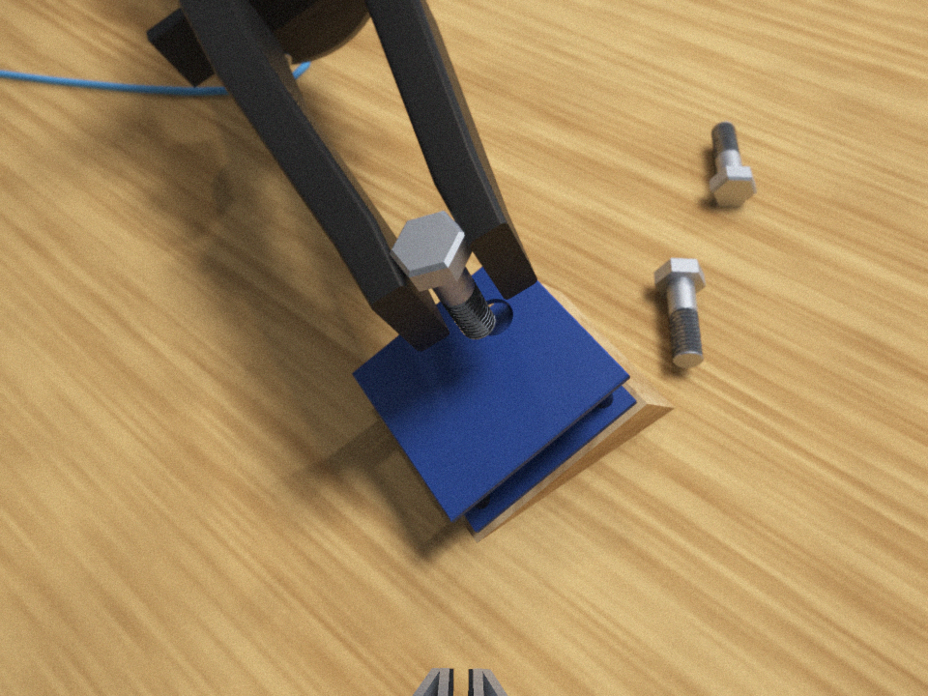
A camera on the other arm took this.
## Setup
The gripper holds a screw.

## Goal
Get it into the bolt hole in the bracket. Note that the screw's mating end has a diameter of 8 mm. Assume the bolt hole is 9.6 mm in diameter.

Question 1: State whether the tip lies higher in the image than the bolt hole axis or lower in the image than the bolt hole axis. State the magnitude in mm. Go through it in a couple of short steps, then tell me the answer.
Tip at (478, 324), bolt hole at (493, 317)
Gap along the axis ≈ 11.5 mm
Pushed straight in, it lands at (493, 344)
Its miss has a component of 27.3 px down in the image
Scale that way ≈ 3.91 px/mm
Offset = 27.3 / 3.91 = 7.0 mm
So: lower, 7.0 mm

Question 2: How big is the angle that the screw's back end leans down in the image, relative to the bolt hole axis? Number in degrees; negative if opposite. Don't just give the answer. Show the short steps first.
Tip at (478, 324)
30 mm back along its center line: (428, 245)
If it were straight, that would be at (428, 255)
The difference has a component of 10.1 px up in the image
At about 4.91 px/mm, that's 10.1 / 4.91 = 2.1 mm
Its back end leans asin(2.1 / 30) = 4° that way, so its tip points down in the image
So: -4
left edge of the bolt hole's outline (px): (474, 319)
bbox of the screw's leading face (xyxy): [461, 308, 495, 340]
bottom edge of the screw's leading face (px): (478, 340)
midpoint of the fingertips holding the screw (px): (458, 292)
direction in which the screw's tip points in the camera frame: [0.32, 0.43, 0.84]
